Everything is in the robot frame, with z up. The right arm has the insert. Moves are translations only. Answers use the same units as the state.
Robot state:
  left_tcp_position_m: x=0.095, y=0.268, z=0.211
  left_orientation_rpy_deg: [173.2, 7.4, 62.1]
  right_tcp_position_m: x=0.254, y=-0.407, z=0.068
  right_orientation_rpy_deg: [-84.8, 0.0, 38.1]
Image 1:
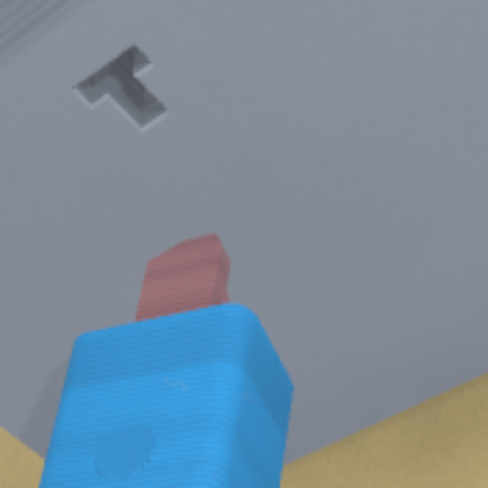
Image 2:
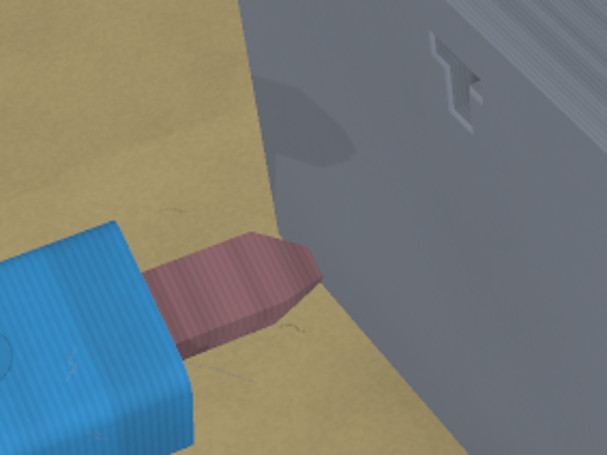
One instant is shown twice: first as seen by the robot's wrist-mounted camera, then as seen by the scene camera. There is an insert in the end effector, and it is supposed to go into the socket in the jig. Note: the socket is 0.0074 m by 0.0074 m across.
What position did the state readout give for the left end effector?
x=0.095, y=0.268, z=0.211
